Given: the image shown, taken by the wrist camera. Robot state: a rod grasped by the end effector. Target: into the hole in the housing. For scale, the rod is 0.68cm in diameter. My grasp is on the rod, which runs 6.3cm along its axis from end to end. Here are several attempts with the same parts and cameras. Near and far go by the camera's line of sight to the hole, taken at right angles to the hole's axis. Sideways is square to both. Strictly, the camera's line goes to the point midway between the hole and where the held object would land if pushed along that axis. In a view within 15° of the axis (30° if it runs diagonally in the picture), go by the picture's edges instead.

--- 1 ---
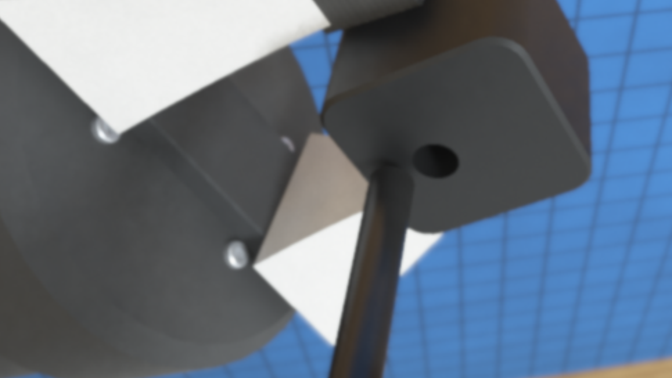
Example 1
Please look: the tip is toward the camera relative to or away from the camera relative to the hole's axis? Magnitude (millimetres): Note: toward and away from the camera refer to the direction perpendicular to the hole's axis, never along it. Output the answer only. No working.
Away, 3.7 mm

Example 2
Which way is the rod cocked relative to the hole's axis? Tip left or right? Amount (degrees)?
0 deg

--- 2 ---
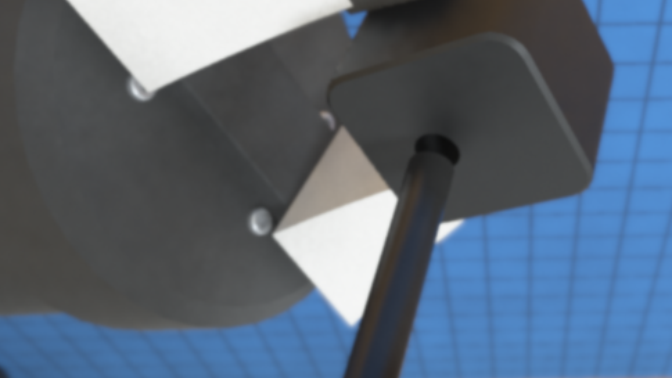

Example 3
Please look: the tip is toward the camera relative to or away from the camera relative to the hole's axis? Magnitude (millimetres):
0.0 mm

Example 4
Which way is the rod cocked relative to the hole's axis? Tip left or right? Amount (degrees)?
Left, 3 deg

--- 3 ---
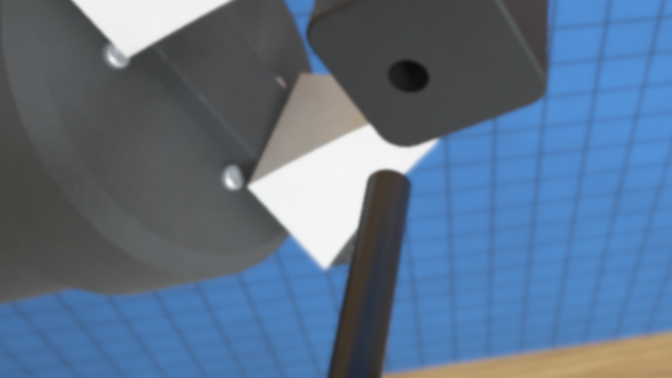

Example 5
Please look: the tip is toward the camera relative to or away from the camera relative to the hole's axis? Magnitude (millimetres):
0.0 mm

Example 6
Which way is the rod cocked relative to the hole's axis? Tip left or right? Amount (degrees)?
0 deg

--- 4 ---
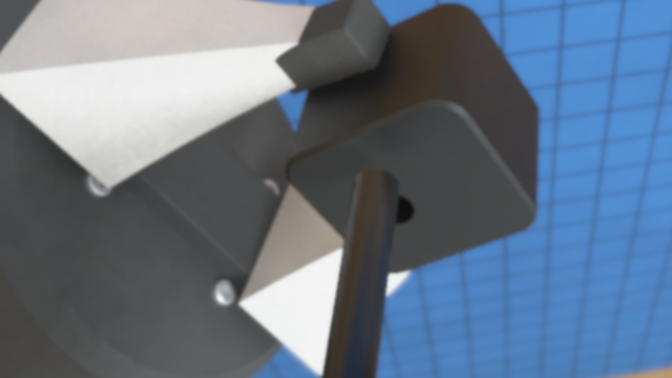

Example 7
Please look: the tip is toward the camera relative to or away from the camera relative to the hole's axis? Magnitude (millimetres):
Toward, 11.4 mm

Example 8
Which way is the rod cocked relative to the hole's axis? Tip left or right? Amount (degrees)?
Left, 2 deg

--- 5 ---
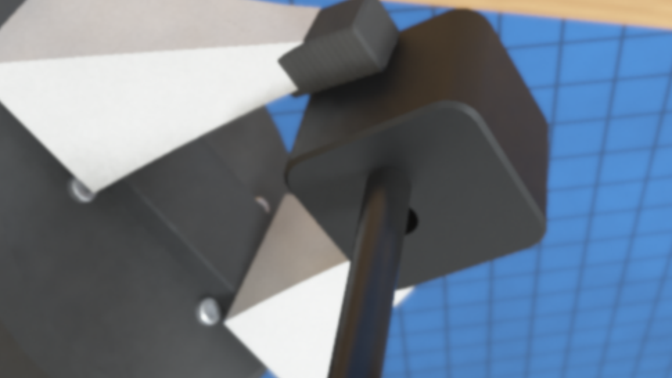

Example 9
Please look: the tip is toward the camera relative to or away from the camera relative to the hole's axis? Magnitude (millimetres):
Toward, 6.9 mm

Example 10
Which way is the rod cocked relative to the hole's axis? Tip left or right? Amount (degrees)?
Left, 1 deg

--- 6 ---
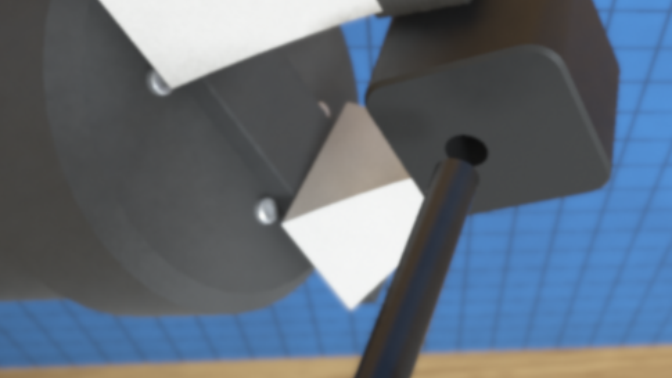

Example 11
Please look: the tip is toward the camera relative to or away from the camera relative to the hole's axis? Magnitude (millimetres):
Toward, 5.9 mm

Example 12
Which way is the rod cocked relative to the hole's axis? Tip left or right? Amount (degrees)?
Right, 5 deg

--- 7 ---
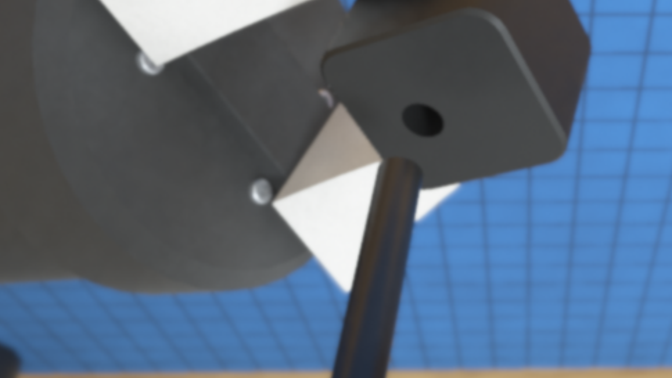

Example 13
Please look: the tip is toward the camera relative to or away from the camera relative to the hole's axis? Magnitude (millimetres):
Toward, 2.9 mm

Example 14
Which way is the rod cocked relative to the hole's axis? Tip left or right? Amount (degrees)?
Left, 8 deg

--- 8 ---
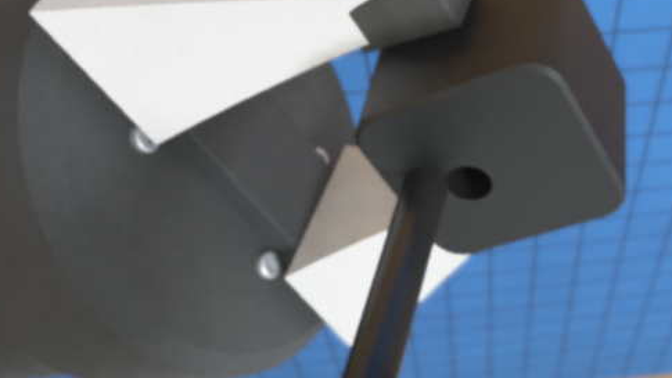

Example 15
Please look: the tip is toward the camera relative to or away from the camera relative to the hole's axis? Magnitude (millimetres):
Away, 1.7 mm

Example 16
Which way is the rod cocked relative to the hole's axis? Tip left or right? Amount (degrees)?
Right, 3 deg
